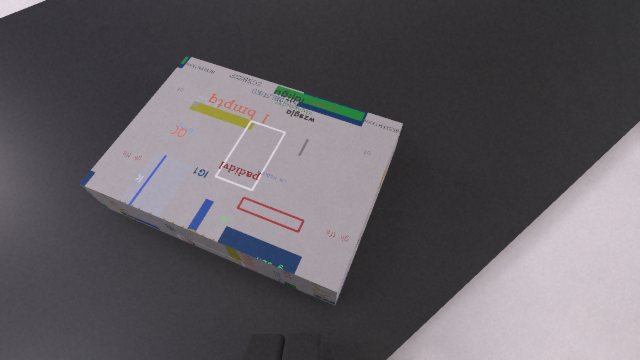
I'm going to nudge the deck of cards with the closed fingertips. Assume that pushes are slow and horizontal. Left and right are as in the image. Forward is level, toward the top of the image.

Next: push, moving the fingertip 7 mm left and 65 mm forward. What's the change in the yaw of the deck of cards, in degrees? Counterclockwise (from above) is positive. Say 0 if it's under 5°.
28
